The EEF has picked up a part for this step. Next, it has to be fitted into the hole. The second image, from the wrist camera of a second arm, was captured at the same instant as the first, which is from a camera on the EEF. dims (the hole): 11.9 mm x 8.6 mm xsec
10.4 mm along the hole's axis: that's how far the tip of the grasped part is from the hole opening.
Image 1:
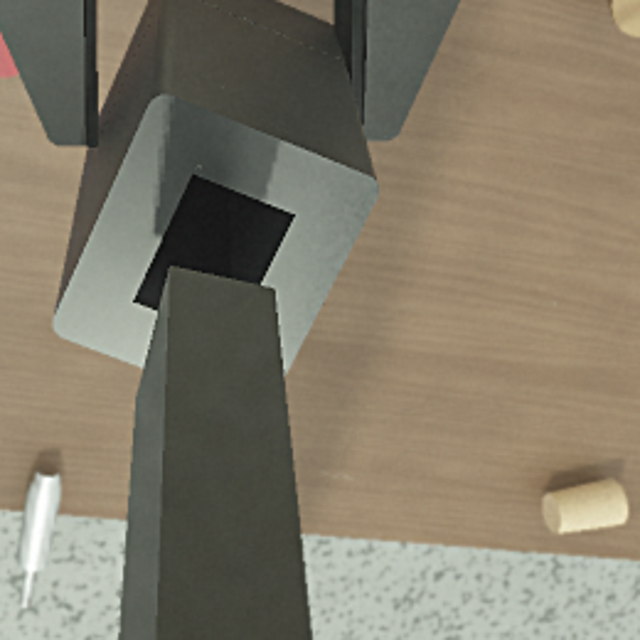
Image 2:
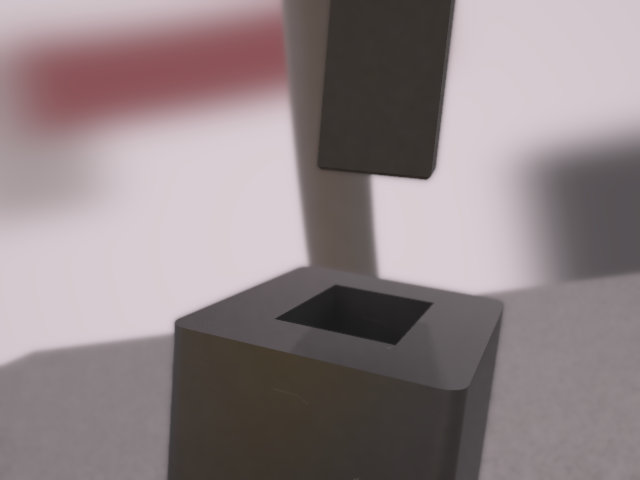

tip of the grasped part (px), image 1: (204, 341)
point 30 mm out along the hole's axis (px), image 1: (215, 479)
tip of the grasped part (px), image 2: (382, 170)
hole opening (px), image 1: (213, 258)
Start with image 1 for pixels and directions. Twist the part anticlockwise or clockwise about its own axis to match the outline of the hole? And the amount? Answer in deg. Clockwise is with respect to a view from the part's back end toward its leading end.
clockwise, 9.7°
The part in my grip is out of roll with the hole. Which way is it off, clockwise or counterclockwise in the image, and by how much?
Counterclockwise, by 9.7°.
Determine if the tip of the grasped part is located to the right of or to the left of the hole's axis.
left
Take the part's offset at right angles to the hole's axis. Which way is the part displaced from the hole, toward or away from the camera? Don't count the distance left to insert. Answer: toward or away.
away
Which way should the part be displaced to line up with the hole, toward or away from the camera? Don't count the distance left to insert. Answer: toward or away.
toward
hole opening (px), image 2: (360, 310)
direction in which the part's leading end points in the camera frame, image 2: [-0.08, 0.98, 0.18]
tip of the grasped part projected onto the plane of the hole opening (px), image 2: (367, 304)
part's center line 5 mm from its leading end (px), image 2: (388, 101)
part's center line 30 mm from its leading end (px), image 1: (207, 611)
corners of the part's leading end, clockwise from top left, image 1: (170, 264), (274, 286), (237, 416), (135, 395)
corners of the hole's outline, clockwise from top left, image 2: (274, 319), (335, 284), (434, 302), (395, 345)
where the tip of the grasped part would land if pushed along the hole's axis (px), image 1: (204, 277)
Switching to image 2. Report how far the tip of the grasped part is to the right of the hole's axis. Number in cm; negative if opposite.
0.05
